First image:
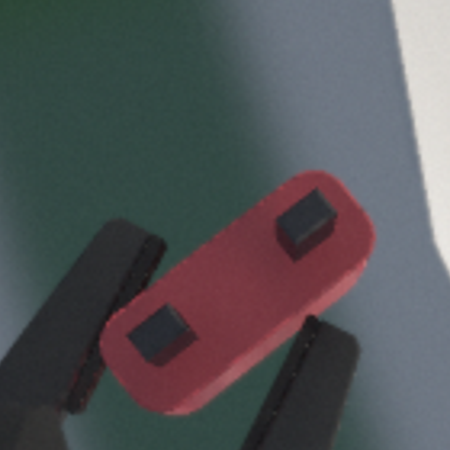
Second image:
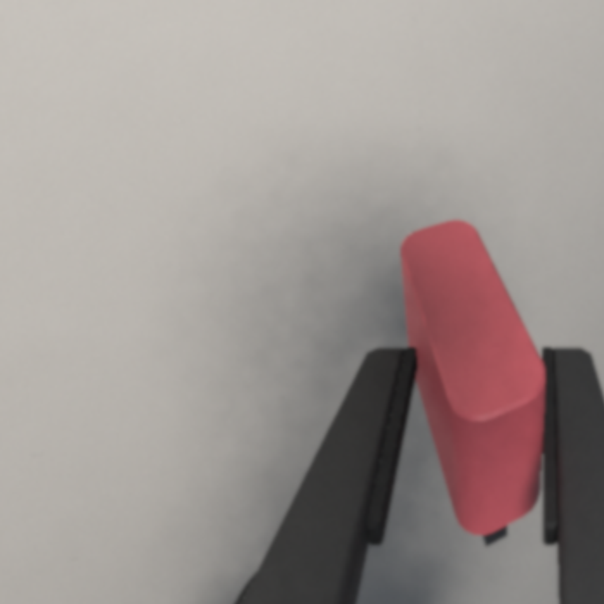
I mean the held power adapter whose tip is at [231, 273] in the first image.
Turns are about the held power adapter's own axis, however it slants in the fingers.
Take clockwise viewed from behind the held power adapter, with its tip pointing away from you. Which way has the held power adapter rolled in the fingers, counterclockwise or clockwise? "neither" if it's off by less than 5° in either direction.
counterclockwise

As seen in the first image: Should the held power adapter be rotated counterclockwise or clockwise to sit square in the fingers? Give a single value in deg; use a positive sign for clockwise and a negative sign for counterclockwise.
-25

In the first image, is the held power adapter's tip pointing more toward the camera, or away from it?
toward

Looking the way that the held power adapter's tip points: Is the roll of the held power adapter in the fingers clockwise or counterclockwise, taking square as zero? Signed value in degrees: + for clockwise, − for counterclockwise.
-25
